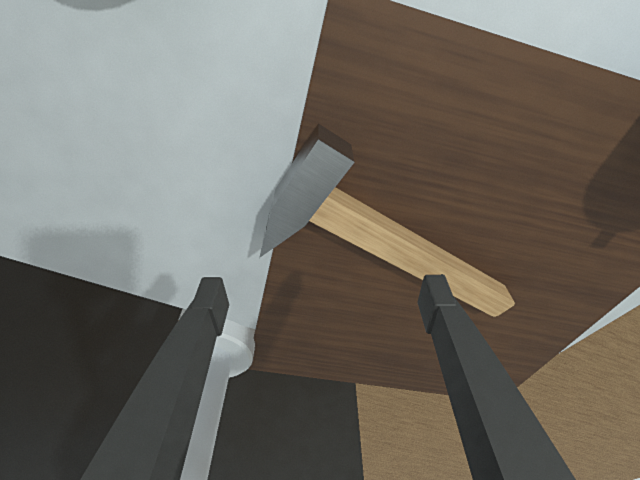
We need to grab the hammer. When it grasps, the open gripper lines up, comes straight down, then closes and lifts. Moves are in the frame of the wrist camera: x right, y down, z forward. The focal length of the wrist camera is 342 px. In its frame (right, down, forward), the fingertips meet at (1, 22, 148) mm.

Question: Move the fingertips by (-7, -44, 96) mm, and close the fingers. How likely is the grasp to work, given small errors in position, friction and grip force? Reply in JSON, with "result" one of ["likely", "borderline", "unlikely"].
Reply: {"result": "borderline"}
